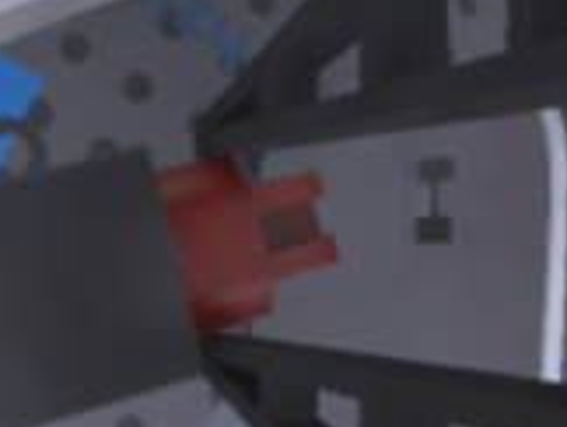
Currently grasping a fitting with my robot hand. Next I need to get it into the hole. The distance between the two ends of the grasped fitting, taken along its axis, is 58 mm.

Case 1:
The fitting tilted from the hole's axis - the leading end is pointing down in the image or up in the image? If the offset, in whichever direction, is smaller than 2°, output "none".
Up

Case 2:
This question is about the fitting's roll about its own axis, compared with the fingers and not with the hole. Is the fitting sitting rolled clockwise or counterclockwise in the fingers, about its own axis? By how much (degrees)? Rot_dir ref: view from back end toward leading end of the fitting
2° counterclockwise

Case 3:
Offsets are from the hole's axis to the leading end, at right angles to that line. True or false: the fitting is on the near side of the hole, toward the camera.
True
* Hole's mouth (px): (426, 199)
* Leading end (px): (309, 217)
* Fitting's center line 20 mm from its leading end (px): (184, 252)
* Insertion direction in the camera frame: [0.94, 0.05, 0.34]
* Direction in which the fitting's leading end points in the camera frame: [0.92, -0.25, 0.29]
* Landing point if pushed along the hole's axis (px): (431, 225)
